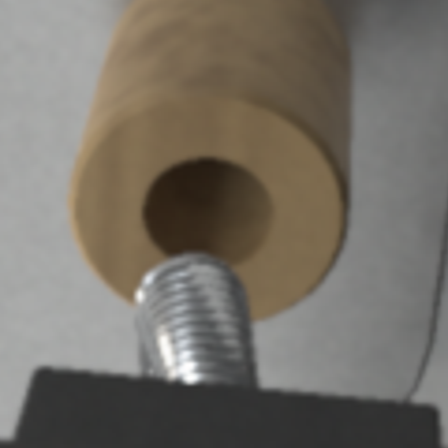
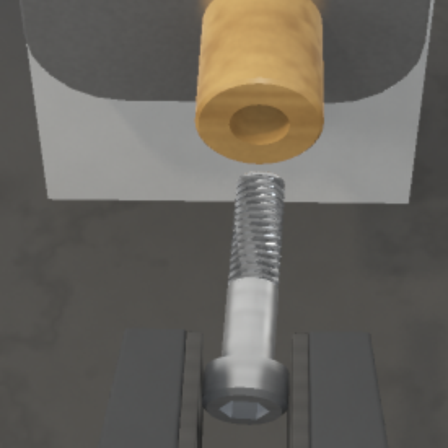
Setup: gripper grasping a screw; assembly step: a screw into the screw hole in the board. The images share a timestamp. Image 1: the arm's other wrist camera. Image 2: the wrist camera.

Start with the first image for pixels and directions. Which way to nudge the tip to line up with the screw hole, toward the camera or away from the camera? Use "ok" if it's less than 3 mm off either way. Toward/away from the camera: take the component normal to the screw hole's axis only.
ok
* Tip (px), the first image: [191, 298]
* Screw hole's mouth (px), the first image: [208, 214]
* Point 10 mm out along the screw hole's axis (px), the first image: [189, 336]
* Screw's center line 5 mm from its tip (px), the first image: [198, 370]
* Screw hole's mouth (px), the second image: [259, 124]
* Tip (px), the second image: [261, 182]
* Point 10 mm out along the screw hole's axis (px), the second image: [257, 203]
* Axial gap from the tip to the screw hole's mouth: 7.6 mm
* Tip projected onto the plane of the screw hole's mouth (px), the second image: [262, 123]
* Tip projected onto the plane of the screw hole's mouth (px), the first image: [205, 208]
